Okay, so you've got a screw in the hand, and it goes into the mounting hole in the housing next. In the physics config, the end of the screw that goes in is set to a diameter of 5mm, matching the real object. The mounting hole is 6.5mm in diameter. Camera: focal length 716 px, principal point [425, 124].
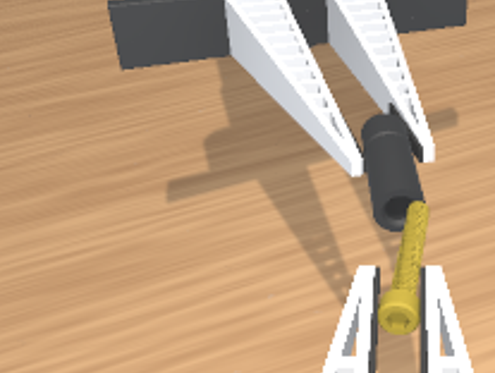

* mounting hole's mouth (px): [399, 211]
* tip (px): [419, 210]
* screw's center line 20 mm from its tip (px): [408, 266]
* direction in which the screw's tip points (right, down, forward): [0.10, -0.45, 0.89]
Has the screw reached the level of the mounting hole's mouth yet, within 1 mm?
yes
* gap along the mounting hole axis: 1 mm
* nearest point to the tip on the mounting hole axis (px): [400, 213]
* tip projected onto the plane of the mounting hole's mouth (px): [418, 208]
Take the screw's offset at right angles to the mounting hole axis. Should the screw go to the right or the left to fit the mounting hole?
It should go to the left.
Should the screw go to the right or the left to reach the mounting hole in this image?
The left
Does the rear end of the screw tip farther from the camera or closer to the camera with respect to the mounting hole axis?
closer
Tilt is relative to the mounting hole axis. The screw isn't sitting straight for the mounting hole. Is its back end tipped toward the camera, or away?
Toward
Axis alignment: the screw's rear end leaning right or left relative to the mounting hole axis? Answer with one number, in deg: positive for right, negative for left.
-14
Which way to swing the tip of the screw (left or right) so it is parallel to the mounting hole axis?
left
